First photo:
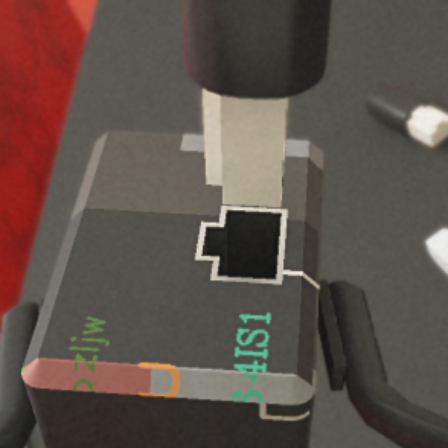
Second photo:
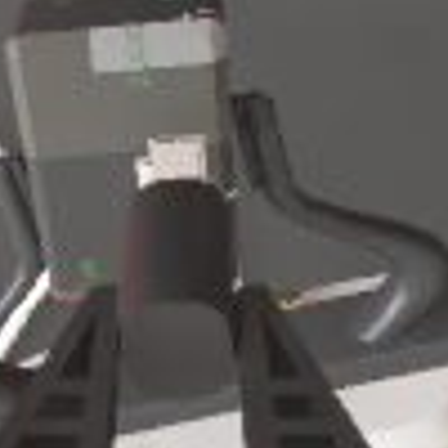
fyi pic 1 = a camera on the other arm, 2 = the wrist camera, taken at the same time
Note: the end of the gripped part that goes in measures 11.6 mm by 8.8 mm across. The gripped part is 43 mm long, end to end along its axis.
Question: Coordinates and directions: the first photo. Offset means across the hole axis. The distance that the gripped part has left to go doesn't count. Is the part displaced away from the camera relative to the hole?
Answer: Yes
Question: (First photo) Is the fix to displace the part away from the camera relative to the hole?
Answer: No
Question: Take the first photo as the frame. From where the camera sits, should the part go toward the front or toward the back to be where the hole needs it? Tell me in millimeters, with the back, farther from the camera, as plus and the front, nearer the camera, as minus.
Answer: -3.6 mm
